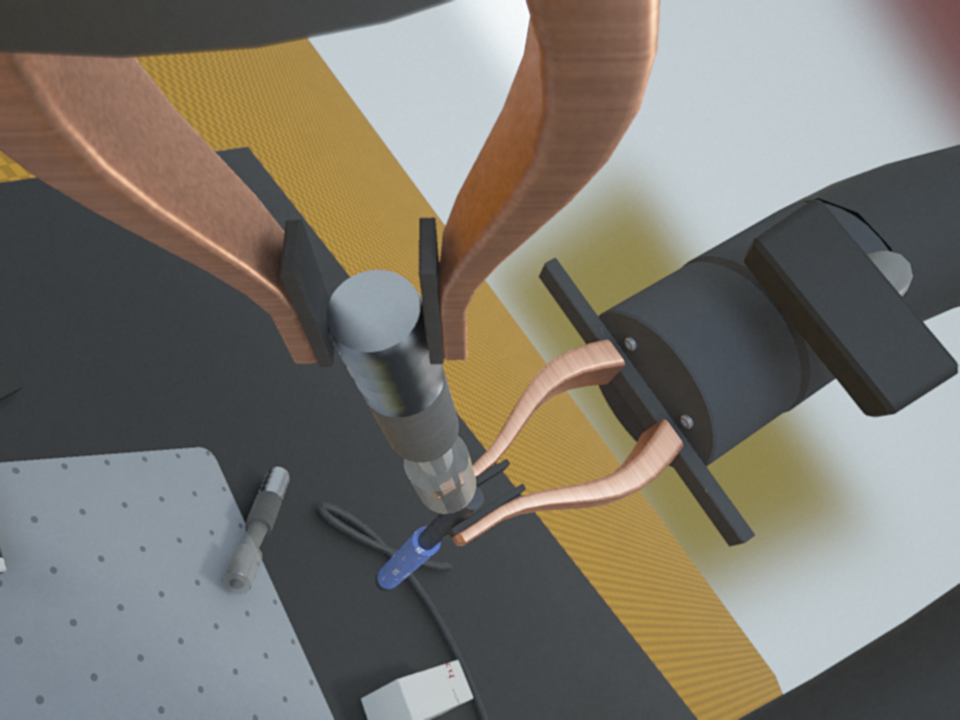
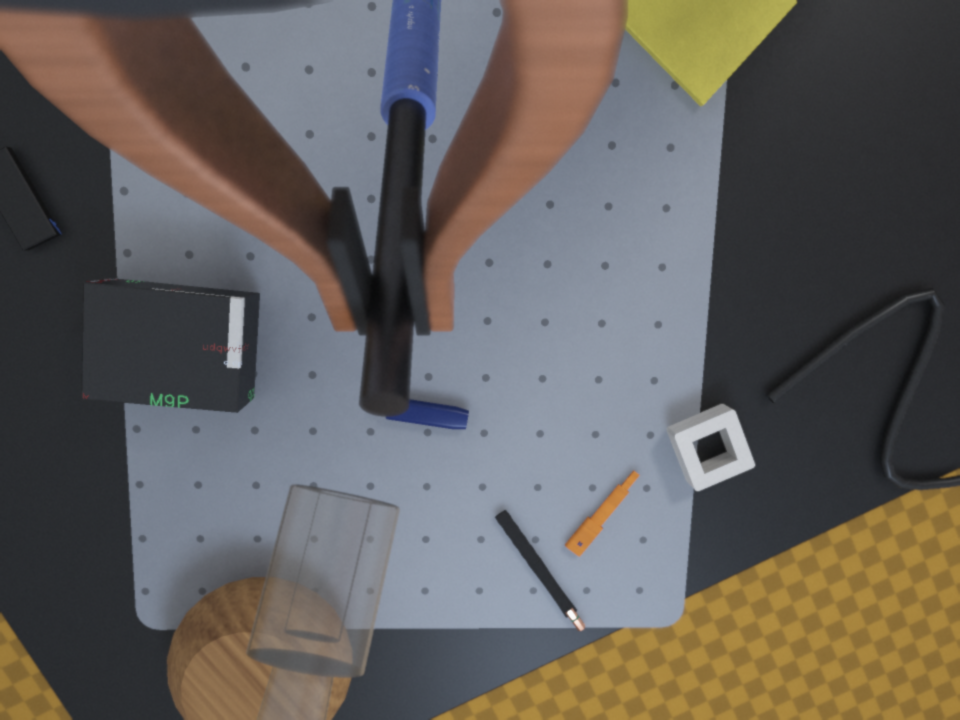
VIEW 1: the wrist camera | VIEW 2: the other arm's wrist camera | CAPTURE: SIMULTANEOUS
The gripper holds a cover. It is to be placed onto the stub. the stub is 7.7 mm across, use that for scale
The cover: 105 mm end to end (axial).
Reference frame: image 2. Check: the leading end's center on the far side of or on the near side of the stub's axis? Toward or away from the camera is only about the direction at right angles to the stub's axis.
Far side
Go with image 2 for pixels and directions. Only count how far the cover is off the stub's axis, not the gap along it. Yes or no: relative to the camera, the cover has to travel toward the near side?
Yes
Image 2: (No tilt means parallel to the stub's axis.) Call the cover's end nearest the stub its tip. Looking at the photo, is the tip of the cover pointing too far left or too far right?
It's pointing too far right.
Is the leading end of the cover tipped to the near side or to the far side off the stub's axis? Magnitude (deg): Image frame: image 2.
18° to the near side
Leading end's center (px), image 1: (447, 484)
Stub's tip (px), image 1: (472, 497)
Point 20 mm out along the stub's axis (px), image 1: (489, 480)
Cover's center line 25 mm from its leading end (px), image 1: (436, 459)
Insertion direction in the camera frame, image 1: [-0.27, 0.42, 0.87]
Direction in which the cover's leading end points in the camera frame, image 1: [0.08, 0.43, 0.90]
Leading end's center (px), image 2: (346, 496)
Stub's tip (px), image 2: (384, 404)
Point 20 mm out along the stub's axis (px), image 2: (373, 529)
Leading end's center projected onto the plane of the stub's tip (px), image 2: (353, 430)
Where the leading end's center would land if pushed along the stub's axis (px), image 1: (438, 494)
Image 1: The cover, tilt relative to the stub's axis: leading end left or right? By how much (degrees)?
20° right
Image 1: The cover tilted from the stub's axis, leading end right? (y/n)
Yes
